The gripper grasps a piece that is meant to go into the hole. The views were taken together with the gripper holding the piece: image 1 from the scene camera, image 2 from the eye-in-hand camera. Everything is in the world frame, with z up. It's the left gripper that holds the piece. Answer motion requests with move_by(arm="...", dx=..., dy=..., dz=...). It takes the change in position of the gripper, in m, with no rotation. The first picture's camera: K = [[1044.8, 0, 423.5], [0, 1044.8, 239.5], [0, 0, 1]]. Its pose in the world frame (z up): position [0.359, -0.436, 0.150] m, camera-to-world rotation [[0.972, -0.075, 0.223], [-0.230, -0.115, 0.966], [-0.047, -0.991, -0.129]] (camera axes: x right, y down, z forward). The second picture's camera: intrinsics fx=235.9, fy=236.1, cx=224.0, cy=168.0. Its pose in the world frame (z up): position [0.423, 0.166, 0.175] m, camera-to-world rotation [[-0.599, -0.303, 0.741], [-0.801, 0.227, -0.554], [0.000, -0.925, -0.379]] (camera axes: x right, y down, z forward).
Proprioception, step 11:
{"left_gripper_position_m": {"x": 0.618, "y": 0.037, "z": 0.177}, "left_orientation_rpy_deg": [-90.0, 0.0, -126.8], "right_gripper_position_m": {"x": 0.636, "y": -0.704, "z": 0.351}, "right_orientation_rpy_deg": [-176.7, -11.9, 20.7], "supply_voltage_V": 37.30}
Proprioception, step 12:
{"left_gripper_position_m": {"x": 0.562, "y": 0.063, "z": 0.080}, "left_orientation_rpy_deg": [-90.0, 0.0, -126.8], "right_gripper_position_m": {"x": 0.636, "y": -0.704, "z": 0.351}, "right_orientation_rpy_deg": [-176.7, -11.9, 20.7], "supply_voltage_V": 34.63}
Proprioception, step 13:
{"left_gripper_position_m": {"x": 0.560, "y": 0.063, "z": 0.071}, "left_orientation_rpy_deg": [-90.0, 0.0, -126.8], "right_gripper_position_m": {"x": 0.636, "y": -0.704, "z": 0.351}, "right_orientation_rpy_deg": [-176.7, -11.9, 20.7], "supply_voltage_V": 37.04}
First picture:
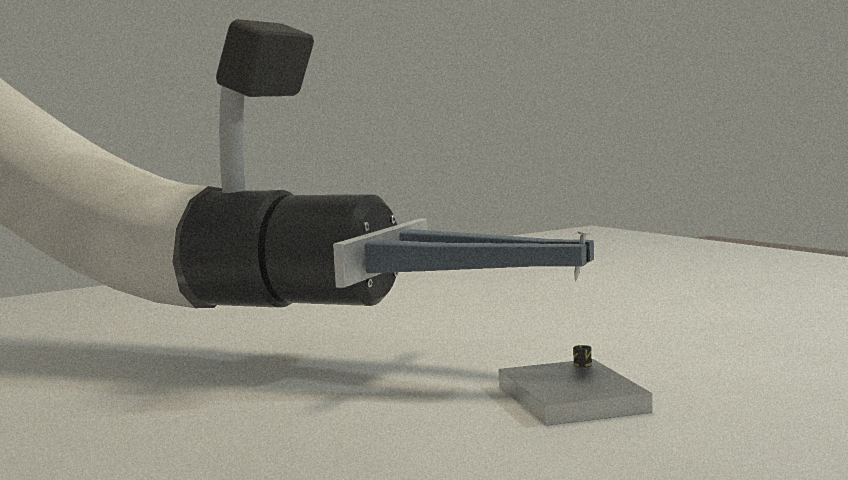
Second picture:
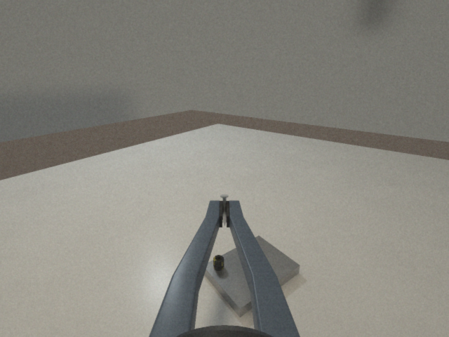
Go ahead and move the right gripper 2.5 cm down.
move_by(arm="right", dx=0.000, dy=0.000, dz=-0.025)
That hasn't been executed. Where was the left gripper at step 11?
{"x": 0.618, "y": 0.037, "z": 0.177}
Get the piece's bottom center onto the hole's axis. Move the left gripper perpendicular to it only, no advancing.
move_by(arm="left", dx=0.004, dy=0.004, dz=0.000)
